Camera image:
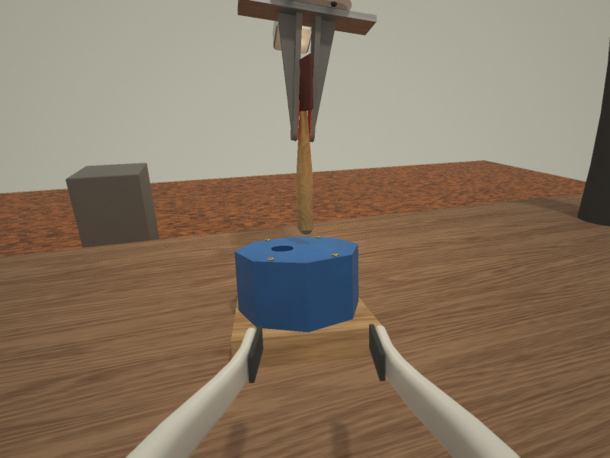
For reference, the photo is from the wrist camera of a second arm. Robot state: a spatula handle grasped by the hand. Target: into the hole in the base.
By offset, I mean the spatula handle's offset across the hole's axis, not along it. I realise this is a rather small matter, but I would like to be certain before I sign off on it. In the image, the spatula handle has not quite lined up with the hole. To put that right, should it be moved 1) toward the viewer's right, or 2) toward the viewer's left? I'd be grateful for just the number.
2
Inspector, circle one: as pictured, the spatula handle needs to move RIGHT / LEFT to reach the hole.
Left
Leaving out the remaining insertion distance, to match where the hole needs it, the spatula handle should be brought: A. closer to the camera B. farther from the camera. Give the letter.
A
